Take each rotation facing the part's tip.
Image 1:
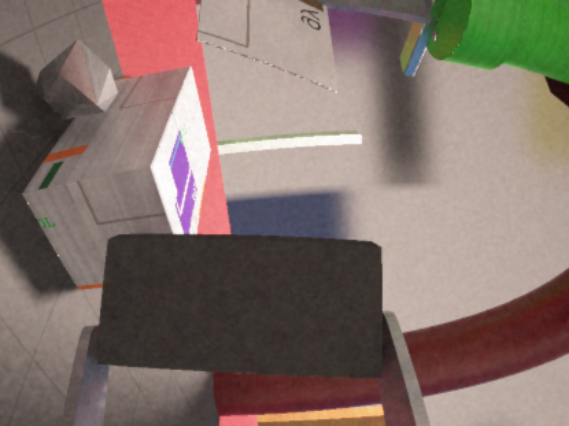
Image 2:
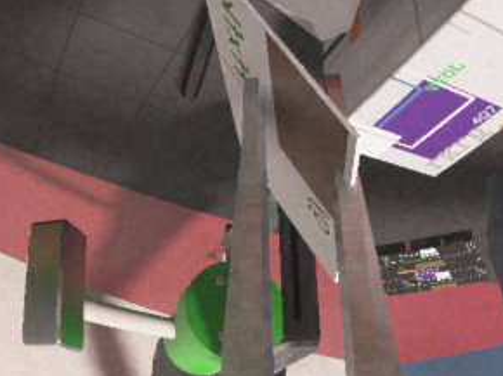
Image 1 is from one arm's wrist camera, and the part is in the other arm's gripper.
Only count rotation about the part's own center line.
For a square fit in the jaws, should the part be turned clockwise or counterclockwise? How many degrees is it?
Counterclockwise, 30 degrees
